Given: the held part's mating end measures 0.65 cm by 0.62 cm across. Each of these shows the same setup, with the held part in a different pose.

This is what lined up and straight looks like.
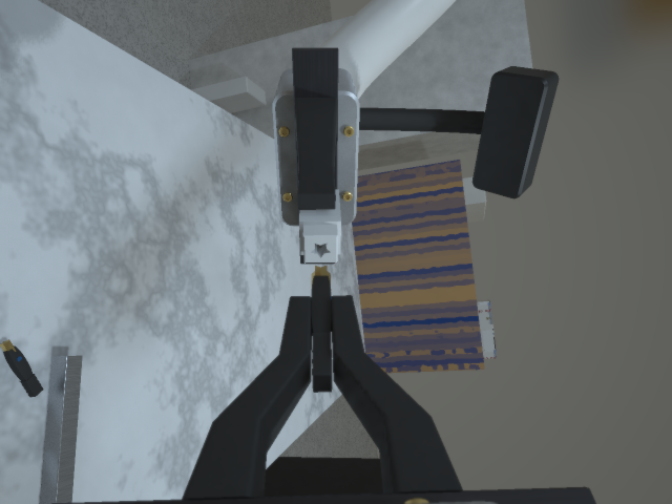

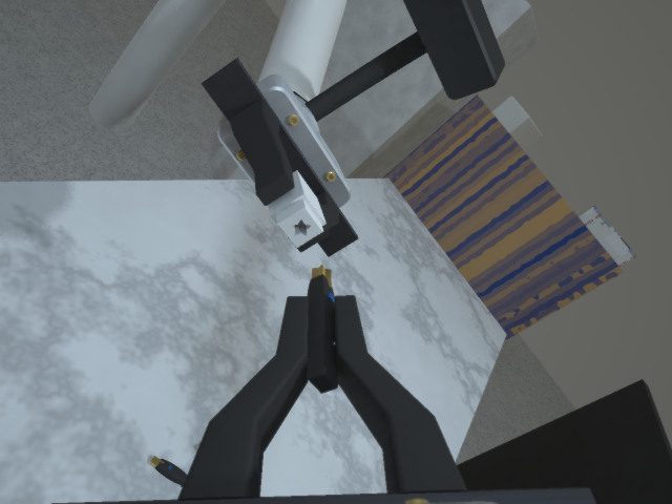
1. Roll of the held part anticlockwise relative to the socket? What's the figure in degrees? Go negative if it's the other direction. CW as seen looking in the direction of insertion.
-3
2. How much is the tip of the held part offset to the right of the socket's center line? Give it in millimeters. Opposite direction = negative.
2.9
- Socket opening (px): [300, 228]
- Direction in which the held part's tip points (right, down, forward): [-0.03, -0.63, 0.77]

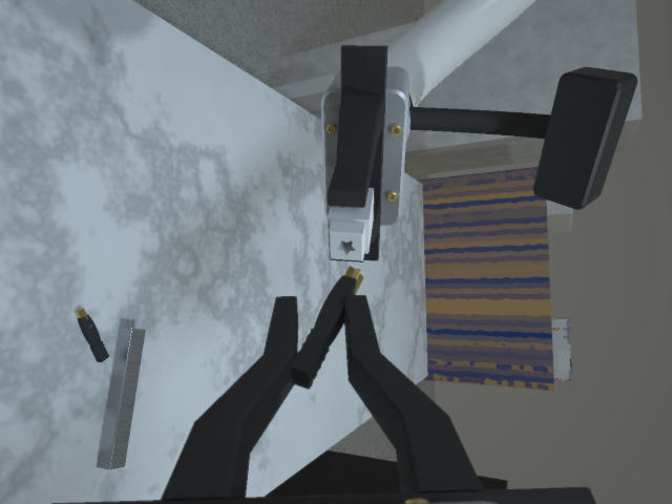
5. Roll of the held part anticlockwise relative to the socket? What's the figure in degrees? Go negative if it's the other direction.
-2
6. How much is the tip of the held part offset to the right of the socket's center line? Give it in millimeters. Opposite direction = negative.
4.7
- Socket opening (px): [346, 247]
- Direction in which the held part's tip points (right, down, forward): [0.36, -0.60, 0.72]

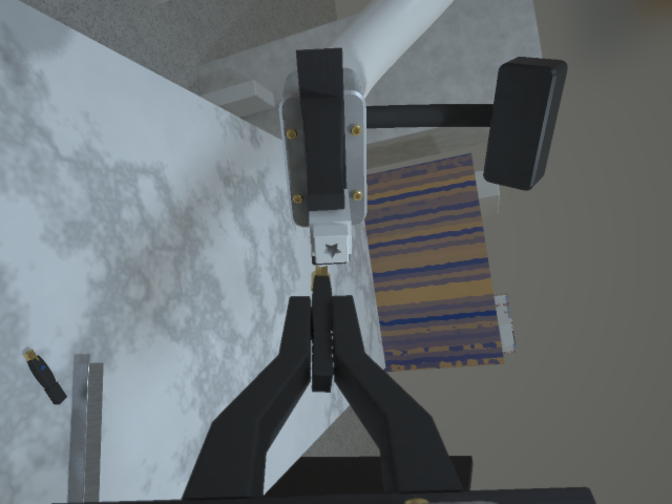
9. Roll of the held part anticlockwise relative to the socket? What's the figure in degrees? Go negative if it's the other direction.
-8
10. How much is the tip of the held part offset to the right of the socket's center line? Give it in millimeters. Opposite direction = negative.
-3.9
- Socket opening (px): [331, 250]
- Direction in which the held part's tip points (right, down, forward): [-0.03, -0.63, 0.77]

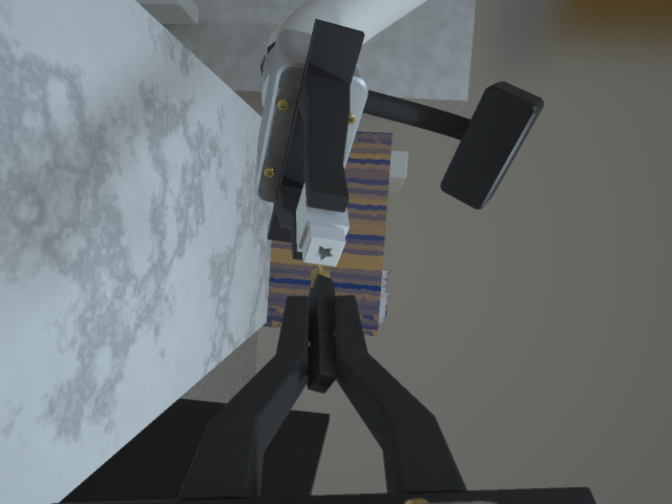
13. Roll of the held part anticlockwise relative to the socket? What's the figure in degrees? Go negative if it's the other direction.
-11
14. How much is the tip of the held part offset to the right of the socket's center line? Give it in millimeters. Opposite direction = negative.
-1.5
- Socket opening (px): [323, 253]
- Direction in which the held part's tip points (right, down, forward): [-0.03, -0.63, 0.77]

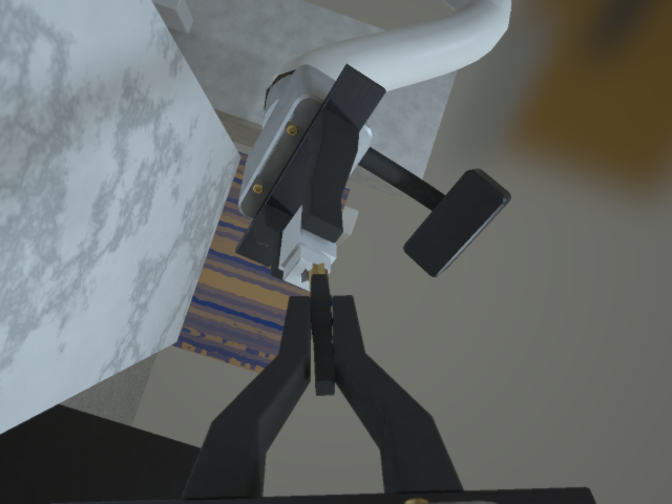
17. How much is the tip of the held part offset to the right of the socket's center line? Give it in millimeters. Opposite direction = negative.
3.9
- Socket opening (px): [306, 276]
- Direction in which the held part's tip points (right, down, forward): [-0.07, -0.69, 0.72]

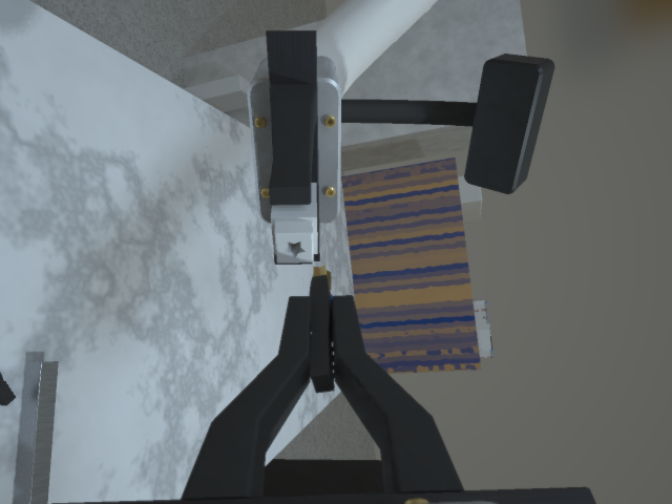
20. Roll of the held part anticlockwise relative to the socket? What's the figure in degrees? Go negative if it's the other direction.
10
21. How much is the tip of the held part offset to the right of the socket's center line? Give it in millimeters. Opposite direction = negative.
8.9
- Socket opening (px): [294, 249]
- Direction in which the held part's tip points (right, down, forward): [-0.03, -0.63, 0.77]

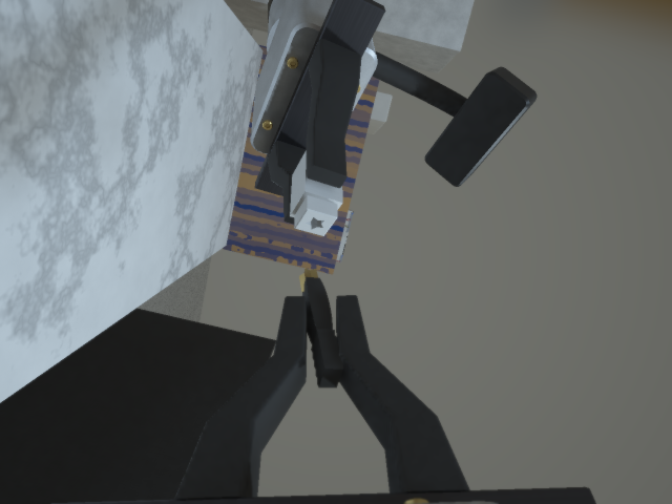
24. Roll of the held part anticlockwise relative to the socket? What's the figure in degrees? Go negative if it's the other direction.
10
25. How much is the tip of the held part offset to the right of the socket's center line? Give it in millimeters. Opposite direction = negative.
-2.0
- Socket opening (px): [315, 223]
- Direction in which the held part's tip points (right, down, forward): [-0.18, -0.57, 0.80]
